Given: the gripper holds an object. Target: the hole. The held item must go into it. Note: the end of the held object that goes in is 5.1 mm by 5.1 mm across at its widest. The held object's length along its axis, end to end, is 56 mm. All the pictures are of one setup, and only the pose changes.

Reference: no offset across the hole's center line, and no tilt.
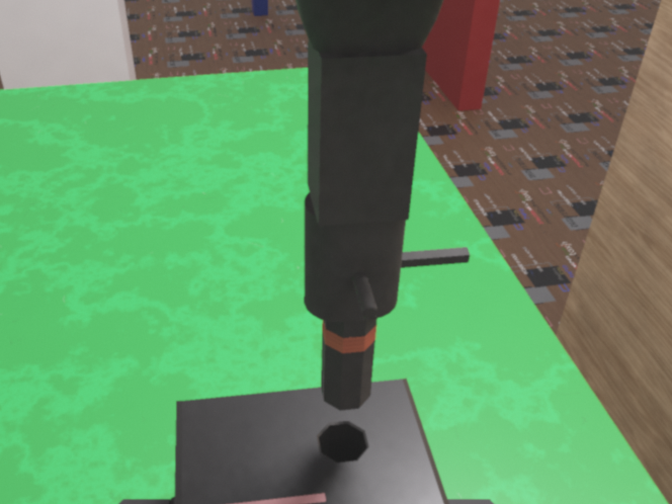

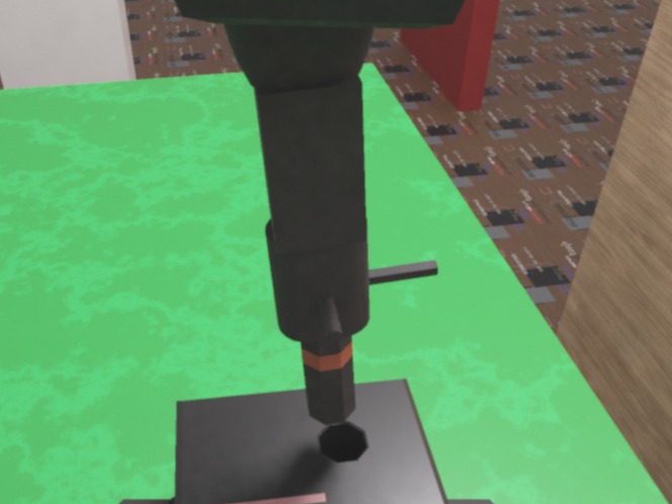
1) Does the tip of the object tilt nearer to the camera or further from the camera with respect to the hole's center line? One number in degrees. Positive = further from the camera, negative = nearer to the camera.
+1
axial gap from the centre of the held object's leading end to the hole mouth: 6.4 mm

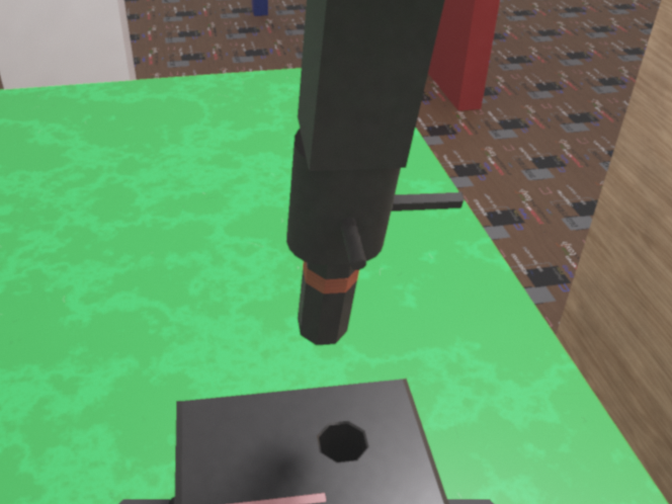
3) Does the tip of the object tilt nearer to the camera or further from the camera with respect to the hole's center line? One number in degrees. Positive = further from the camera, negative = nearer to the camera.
+10
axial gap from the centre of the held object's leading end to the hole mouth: 15.1 mm

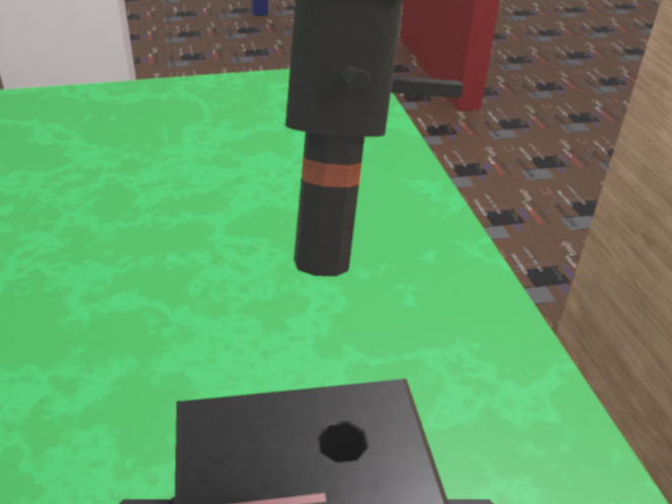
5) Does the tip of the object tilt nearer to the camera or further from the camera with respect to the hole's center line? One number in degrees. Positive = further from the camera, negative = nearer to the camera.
-18
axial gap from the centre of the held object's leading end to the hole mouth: 24.5 mm

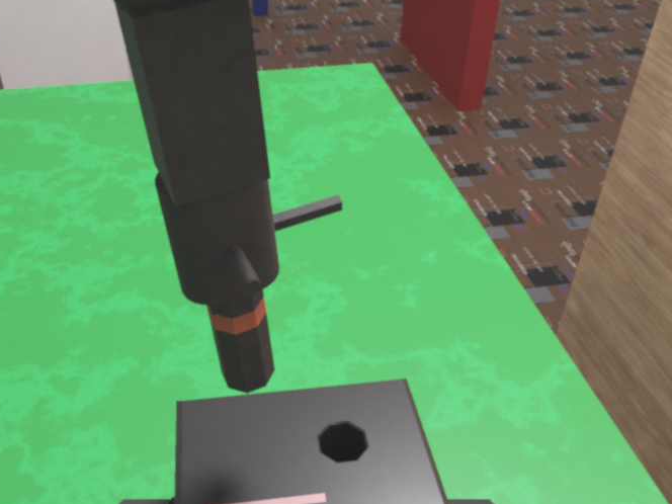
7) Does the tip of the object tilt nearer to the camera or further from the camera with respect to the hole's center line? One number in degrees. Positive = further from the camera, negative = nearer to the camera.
+3
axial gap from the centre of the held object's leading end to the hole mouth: 13.0 mm

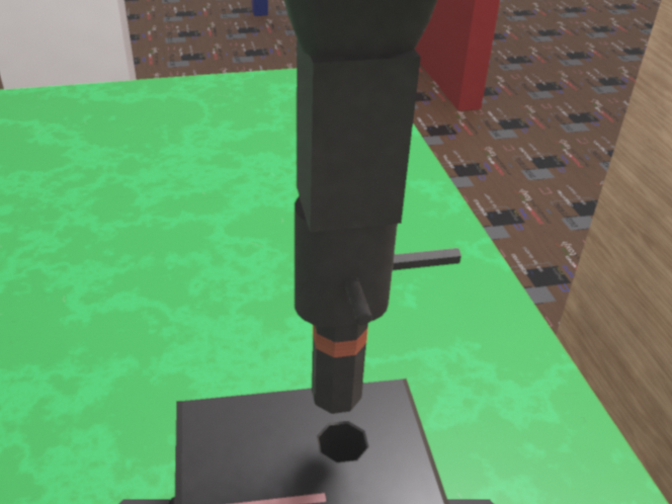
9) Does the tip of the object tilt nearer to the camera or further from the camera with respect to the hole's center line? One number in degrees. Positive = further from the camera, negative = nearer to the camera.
+1
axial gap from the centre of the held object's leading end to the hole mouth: 8.6 mm

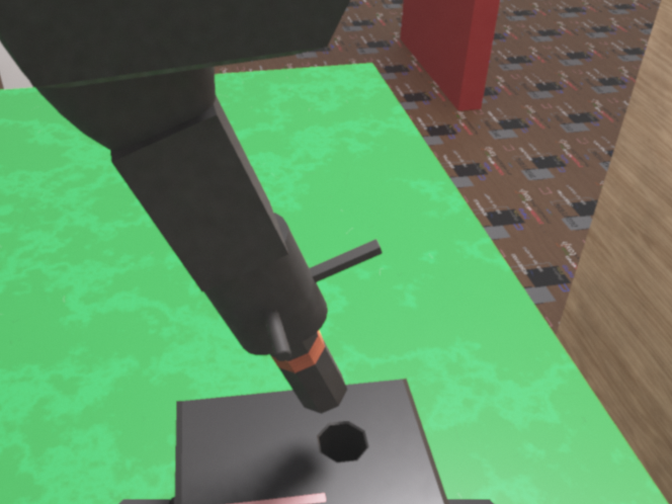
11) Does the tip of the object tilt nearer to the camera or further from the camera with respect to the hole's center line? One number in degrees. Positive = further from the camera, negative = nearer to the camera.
+12
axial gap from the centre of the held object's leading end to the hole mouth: 8.2 mm

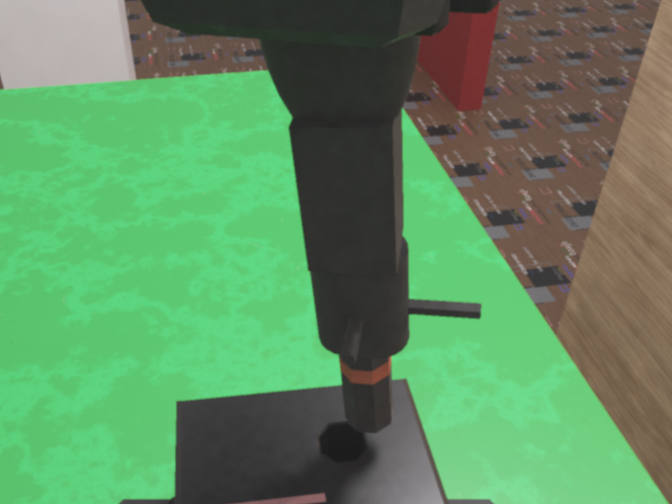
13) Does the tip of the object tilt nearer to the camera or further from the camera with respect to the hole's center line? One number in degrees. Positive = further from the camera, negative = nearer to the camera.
+4
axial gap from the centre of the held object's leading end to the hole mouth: 4.3 mm
